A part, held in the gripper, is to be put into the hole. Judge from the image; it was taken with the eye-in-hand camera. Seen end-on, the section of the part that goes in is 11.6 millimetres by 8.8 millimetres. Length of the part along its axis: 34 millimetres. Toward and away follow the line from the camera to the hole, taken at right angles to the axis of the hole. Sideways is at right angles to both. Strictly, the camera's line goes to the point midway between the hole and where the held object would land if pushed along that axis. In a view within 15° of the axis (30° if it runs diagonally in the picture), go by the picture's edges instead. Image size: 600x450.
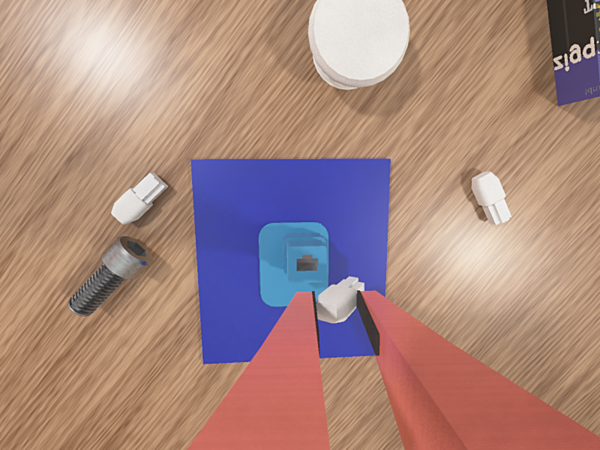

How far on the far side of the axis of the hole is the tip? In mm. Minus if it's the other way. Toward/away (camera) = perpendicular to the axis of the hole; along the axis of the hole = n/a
19.5
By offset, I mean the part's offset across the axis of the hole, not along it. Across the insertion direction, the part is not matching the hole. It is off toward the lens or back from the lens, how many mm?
Back from the lens, 19.5 mm.
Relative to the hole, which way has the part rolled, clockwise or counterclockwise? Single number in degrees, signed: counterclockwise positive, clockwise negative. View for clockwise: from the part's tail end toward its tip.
0
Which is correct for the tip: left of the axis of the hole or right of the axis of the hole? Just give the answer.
Right
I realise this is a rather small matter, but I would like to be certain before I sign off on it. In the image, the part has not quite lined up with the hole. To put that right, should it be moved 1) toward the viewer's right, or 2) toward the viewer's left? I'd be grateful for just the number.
2
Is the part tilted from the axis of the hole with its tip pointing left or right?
Right
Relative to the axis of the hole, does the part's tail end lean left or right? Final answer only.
Left
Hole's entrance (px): [307, 264]
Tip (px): [353, 286]
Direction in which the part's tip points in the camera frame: [0.51, -0.18, 0.84]
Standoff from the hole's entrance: 11.3 mm
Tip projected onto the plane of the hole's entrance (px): [349, 279]
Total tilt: 35°
